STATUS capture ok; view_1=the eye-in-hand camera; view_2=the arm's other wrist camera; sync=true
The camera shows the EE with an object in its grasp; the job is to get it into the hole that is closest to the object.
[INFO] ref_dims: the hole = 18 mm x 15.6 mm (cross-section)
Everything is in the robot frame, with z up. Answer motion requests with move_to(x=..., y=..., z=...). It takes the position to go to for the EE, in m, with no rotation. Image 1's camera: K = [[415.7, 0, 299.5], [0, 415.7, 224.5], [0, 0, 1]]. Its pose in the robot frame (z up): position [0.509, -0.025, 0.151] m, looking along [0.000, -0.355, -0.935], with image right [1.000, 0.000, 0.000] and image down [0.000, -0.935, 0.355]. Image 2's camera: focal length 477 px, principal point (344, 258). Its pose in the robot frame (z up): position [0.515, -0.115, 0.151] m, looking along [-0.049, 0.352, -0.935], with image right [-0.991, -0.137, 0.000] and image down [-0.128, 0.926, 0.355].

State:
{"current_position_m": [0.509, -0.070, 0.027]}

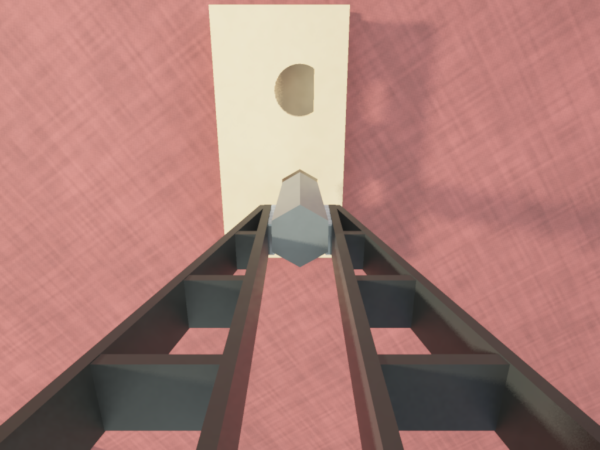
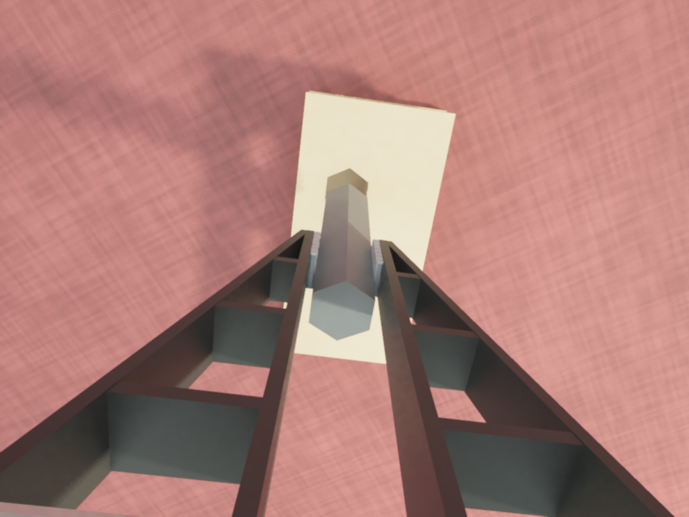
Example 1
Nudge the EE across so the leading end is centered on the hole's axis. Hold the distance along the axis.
move_to(x=0.509, y=-0.072, z=0.027)

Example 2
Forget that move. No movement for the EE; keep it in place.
move_to(x=0.509, y=-0.070, z=0.027)
